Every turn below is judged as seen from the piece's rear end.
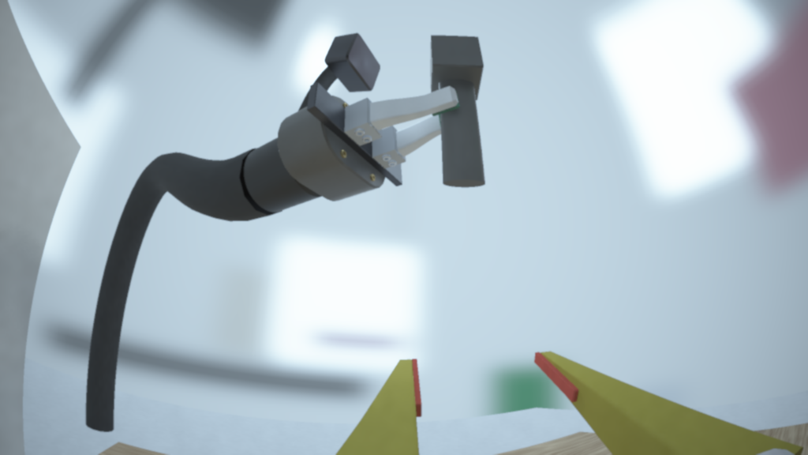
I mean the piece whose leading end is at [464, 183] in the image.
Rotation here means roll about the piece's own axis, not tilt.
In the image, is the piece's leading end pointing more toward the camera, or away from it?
toward

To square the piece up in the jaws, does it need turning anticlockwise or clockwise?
clockwise
